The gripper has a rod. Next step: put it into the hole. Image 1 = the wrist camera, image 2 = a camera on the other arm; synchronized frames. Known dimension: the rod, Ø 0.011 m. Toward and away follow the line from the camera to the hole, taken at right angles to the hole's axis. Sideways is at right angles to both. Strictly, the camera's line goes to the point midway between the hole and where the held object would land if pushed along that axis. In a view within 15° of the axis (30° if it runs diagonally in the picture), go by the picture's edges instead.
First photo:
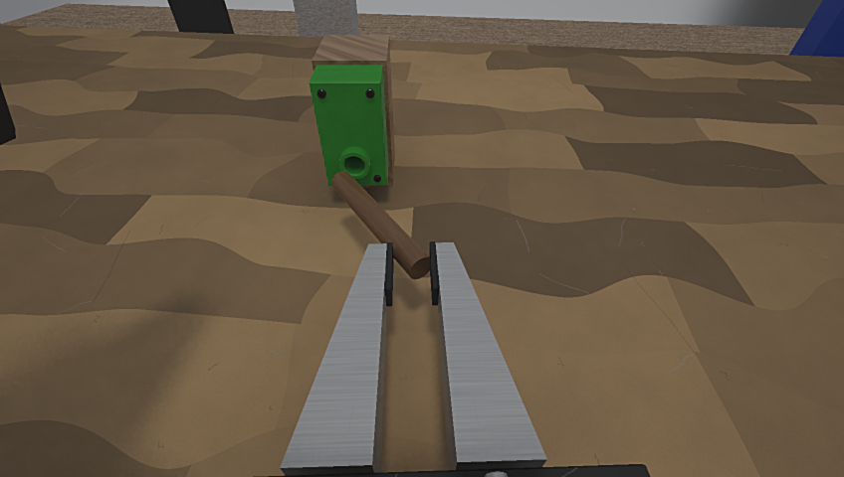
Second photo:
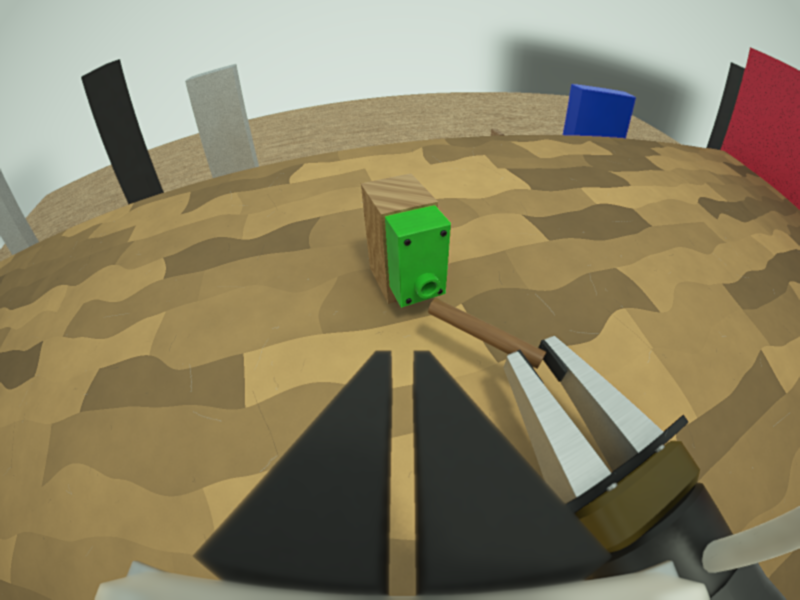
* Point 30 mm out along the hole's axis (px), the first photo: (348, 199)
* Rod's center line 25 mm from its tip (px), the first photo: (363, 205)
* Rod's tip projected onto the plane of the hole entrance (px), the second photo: (422, 289)
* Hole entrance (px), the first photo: (354, 166)
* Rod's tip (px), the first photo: (341, 180)
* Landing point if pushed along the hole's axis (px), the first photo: (345, 163)
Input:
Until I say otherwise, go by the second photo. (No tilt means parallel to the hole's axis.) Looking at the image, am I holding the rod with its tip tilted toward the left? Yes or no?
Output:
Yes
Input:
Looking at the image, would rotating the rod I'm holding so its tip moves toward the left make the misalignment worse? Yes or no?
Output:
Yes
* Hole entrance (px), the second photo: (429, 289)
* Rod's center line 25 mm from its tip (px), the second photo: (467, 323)
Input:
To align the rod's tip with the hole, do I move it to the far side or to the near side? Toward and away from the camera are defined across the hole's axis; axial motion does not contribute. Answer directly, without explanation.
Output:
Far side
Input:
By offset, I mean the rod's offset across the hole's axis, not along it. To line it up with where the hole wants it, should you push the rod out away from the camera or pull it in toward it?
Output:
Push out
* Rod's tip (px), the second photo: (433, 306)
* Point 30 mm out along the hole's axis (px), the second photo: (449, 320)
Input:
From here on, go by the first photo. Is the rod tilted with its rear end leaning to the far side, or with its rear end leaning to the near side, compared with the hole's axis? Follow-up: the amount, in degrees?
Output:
Near side, 11 deg
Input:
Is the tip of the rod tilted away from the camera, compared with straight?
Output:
Yes
